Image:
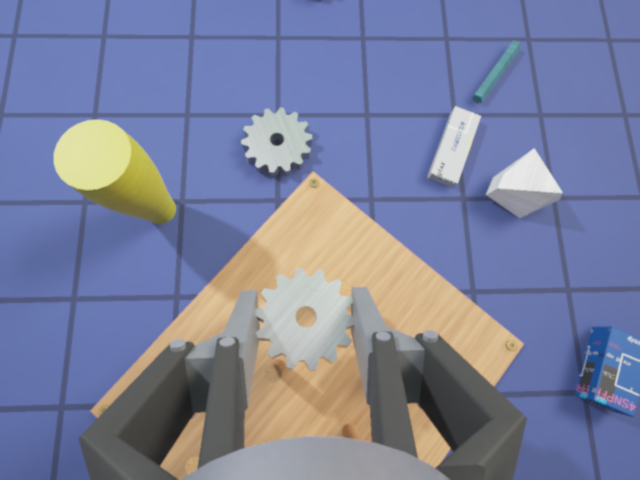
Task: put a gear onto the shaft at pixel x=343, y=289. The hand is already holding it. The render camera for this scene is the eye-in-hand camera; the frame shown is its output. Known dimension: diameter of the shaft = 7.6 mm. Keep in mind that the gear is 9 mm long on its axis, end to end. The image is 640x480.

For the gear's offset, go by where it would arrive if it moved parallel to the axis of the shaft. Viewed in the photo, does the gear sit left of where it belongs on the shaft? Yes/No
Yes

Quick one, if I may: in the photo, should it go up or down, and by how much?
Up, 14.1 mm

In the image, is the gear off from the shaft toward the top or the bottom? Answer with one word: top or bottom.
bottom

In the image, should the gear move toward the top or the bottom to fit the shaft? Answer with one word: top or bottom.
top

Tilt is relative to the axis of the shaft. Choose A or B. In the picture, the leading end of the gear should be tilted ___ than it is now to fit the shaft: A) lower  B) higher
B

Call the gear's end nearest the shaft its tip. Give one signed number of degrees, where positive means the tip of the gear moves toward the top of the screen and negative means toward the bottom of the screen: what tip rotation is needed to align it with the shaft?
9

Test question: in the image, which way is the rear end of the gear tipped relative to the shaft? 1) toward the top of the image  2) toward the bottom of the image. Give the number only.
1
